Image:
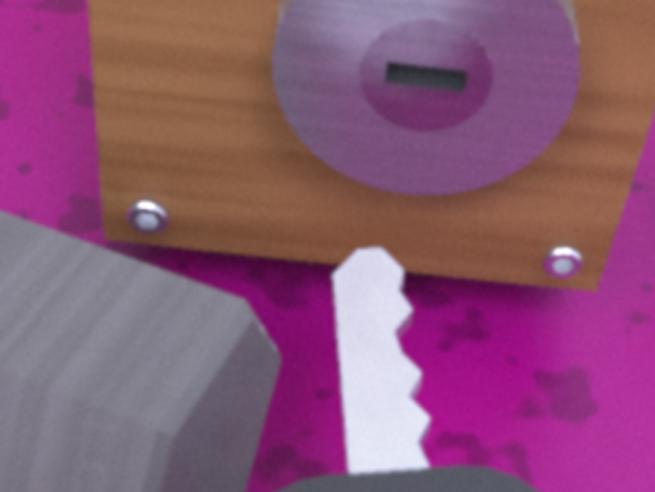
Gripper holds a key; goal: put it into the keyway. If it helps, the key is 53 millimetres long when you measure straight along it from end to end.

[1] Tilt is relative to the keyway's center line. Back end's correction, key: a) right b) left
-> b
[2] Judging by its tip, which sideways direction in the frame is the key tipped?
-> Left
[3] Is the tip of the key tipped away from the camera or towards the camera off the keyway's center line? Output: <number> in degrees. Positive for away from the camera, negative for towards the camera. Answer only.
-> -3.0
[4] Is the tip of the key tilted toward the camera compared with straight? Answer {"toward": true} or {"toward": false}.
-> {"toward": true}
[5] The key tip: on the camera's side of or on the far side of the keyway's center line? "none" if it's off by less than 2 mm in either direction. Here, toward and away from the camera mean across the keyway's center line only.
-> Far side
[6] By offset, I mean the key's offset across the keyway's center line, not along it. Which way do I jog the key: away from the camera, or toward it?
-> toward
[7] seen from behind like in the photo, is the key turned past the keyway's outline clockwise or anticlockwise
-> anticlockwise
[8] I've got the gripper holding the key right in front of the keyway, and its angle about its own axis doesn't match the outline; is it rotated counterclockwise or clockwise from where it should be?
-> It's rotated 6.5° counterclockwise from where it should be.
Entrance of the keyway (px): [426, 76]
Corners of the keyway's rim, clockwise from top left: [387, 61], [468, 70], [464, 92], [384, 82]
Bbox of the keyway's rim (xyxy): [384, 61, 468, 92]
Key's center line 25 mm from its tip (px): [392, 469]
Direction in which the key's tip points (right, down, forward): [-0.11, -0.79, 0.60]
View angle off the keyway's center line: 35.5°
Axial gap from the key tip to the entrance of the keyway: 17.1 mm
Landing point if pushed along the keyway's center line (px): [376, 142]
